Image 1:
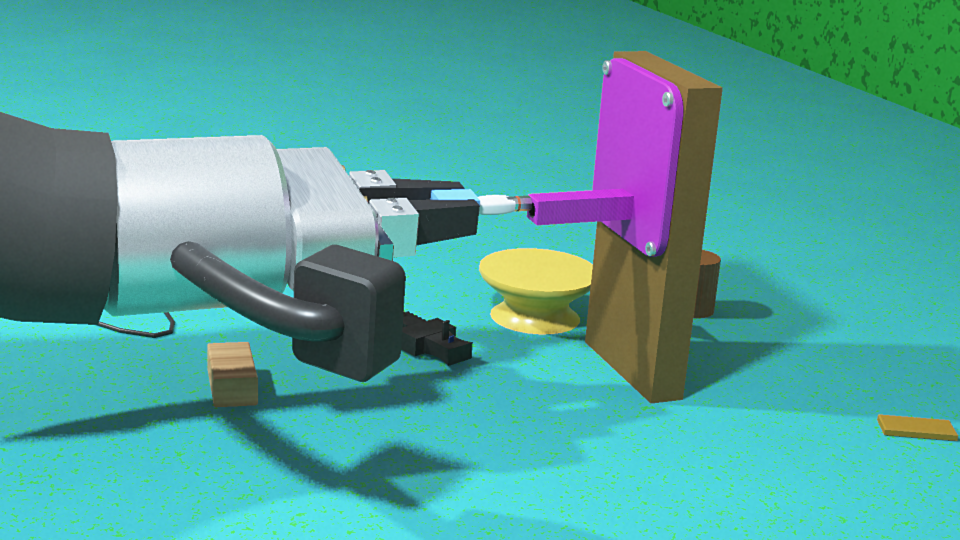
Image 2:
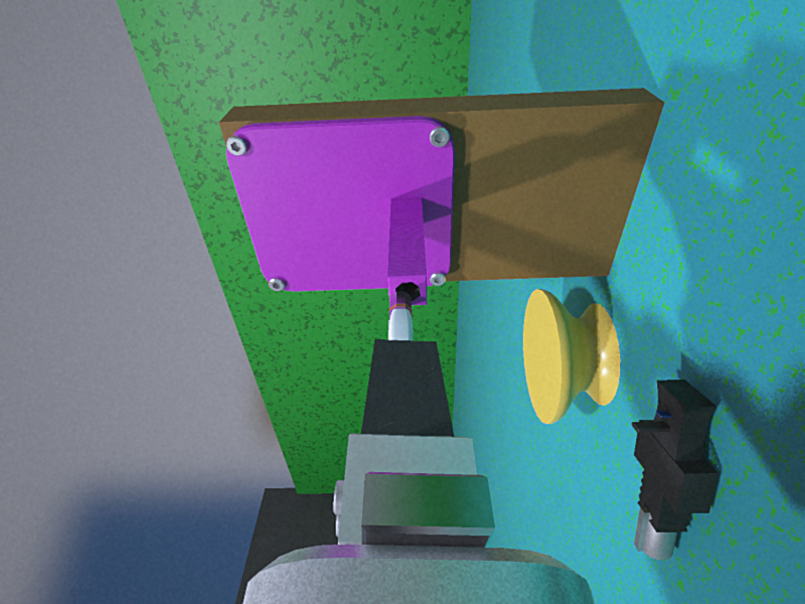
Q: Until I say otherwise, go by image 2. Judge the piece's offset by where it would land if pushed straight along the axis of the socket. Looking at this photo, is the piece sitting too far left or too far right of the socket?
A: It's sitting too far left.
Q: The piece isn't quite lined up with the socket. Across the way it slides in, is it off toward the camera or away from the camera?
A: away
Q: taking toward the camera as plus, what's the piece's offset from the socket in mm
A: -2.8 mm
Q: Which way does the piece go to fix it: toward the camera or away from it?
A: Toward the camera, 2.8 mm.
